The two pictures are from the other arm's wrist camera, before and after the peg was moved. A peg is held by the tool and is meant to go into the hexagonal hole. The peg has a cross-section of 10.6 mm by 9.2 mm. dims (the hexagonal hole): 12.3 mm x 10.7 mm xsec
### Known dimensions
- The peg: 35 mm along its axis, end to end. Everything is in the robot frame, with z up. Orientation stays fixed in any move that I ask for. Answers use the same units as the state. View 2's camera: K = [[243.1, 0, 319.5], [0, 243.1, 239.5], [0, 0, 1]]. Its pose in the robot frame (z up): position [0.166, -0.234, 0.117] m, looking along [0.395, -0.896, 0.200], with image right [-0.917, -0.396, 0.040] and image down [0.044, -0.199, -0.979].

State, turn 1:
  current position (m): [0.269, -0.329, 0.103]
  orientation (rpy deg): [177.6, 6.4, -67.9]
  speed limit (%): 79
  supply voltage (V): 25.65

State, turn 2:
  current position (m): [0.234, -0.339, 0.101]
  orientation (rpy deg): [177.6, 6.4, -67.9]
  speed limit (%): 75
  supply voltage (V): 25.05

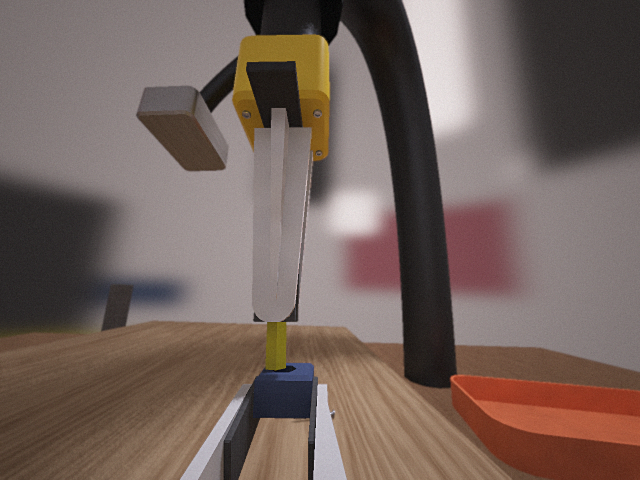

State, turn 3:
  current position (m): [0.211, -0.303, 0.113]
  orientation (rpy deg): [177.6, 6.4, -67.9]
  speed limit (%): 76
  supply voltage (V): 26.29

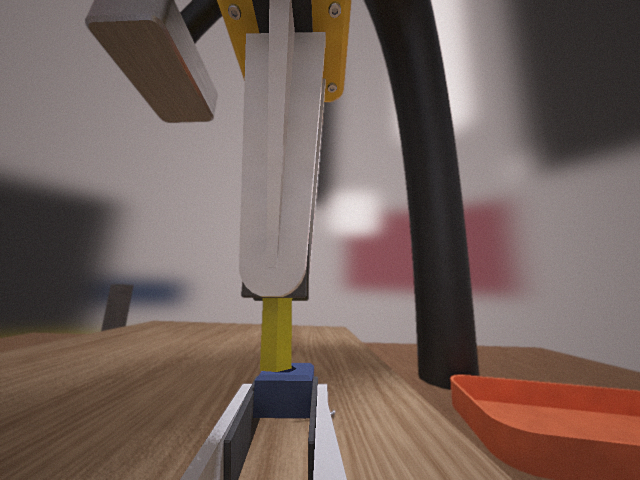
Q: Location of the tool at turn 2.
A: [0.234, -0.339, 0.101]
